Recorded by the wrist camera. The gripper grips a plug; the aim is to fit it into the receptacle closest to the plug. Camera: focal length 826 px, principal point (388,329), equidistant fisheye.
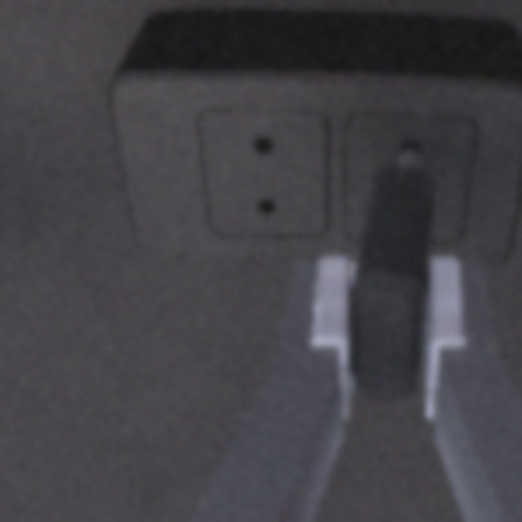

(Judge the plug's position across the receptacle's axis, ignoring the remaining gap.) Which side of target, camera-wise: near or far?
Near.
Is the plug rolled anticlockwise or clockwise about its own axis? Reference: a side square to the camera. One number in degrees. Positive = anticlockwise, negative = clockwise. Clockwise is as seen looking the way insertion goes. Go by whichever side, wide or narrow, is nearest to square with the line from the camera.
4.0
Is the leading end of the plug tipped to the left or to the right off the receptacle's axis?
right
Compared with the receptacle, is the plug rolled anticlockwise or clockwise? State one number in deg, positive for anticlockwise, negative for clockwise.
1.1
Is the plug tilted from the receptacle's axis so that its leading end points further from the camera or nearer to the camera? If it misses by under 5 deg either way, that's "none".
none
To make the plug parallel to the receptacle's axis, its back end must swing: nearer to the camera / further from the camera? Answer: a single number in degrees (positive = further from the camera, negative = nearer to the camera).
3.3
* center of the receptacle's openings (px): (407,181)
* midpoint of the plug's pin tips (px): (407,189)
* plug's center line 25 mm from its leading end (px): (398,253)
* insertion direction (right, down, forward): [0.00, -0.73, 0.69]
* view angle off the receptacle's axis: 36.4 deg
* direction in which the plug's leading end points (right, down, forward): [0.10, -0.69, 0.72]
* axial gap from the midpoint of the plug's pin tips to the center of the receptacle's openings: 0.007 m
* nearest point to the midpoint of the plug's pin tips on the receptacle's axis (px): (407,197)
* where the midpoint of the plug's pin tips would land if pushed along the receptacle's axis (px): (407,173)
